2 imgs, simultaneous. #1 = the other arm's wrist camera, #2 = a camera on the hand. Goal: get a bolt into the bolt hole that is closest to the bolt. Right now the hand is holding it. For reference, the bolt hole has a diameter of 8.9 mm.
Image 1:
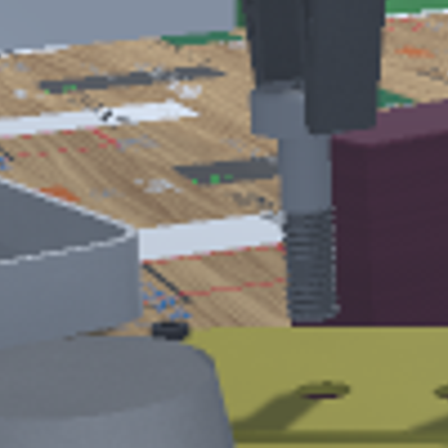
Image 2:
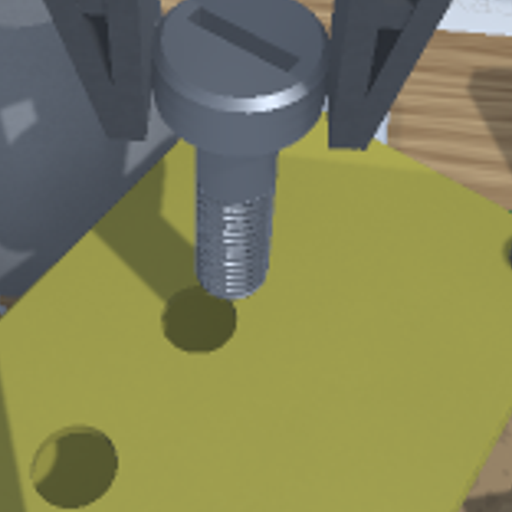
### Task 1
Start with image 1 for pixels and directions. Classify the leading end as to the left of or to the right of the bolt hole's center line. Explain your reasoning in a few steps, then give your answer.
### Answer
Leading end at (312,314), bolt hole at (322,390)
Gap along the axis ≈ 11.0 mm
Pushed straight in, it lands at (316,384)
Its miss has a component of 6.2 px to the left
Scale that way ≈ 6.58 px/mm
Offset = 6.2 / 6.58 = 0.9 mm
Answer: left
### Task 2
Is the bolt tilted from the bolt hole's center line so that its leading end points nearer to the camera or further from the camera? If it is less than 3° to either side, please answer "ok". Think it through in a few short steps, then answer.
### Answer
If it were straight, the bolt would be seen about 74° from end-on
It's seen about 74° from end-on
Its upper end leans 74 - 74 = 0°
Answer: ok
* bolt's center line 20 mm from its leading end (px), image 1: (305,185)
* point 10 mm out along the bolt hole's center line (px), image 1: (319,327)
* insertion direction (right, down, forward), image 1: [0.04, 0.96, 0.27]
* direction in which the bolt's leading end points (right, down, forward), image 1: [0.04, 0.96, 0.27]
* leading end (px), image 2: (231,270)
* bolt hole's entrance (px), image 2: (199,318)
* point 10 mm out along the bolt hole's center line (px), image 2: (199,270)
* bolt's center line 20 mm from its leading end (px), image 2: (237,151)
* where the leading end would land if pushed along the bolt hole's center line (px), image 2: (229,323)
